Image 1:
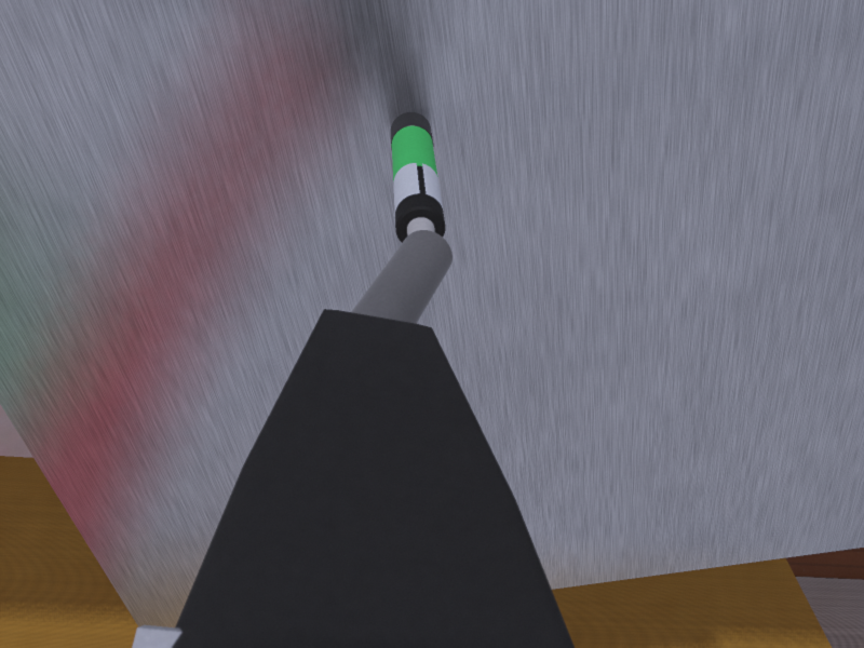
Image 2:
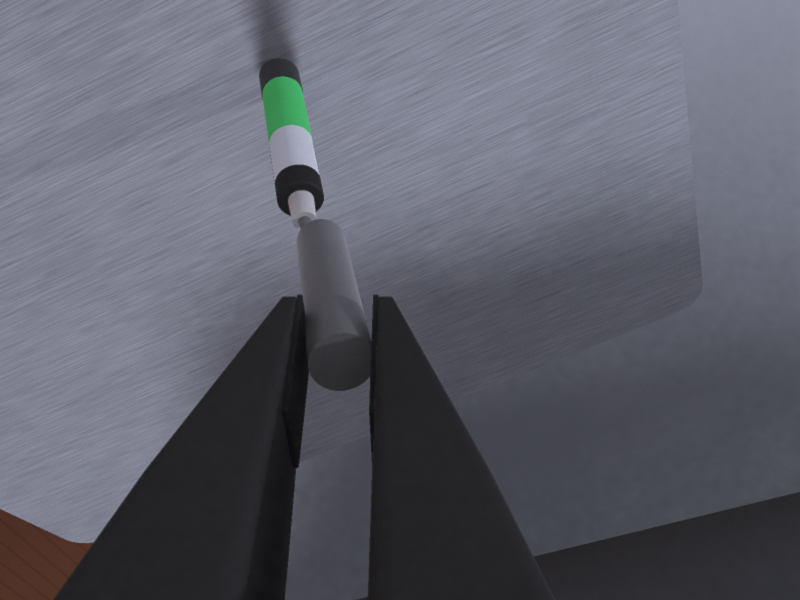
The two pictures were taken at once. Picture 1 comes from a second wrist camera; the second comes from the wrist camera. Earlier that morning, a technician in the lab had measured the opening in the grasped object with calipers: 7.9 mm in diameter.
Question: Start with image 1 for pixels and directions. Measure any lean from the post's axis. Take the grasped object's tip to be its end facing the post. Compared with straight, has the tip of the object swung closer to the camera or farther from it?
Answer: farther
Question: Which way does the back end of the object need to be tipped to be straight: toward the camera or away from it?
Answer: The back end needs to be tipped away from the camera.
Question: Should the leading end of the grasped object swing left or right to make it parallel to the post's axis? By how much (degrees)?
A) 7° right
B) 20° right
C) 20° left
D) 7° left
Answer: C
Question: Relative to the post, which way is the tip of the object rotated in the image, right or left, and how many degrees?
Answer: Right, 20 degrees
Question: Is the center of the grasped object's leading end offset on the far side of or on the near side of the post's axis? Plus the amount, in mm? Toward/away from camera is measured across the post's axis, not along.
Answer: 3 mm to the near side
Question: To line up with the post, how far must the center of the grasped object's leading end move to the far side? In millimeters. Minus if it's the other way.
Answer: 3
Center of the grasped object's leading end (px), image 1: (427, 253)
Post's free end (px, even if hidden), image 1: (423, 258)
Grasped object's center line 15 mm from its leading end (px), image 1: (406, 285)
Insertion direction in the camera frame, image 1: [-0.06, -0.58, 0.81]
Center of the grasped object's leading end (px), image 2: (321, 241)
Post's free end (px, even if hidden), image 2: (307, 235)
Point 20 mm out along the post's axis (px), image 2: (317, 293)
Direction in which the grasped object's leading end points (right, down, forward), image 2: [-0.16, -0.45, 0.88]
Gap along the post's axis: 3 mm
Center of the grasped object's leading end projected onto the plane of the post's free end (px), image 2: (319, 233)
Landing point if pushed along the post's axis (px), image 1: (426, 247)
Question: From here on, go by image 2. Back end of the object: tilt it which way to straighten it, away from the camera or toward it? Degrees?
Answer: Away from the camera, 20°
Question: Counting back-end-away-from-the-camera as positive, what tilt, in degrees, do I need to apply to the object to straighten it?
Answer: 20 degrees
